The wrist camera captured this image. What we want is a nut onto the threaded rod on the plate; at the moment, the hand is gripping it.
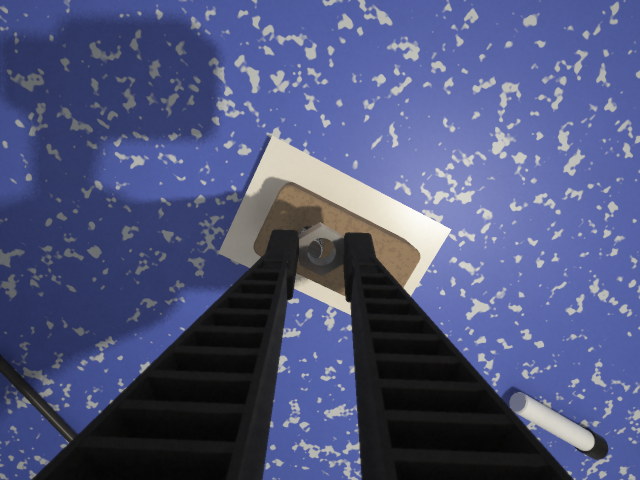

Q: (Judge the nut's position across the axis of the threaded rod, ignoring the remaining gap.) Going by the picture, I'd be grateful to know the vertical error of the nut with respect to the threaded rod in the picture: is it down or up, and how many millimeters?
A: Up, 3 mm
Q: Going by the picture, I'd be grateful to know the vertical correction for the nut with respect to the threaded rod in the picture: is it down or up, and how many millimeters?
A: Down, 3 mm
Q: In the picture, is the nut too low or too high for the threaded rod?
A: It's too high in the picture.
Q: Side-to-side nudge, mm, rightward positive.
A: -4 mm
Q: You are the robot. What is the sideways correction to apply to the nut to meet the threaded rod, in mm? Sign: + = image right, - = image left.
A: -4 mm
